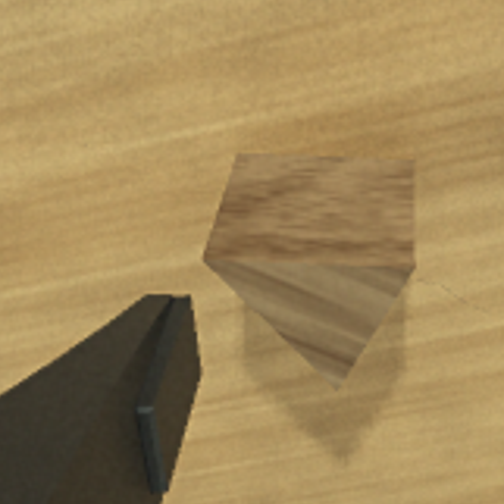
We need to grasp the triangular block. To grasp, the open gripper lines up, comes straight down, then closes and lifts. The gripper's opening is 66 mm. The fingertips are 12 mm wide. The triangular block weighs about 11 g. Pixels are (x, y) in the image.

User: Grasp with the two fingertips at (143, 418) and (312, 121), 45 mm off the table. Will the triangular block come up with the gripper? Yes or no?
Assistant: No
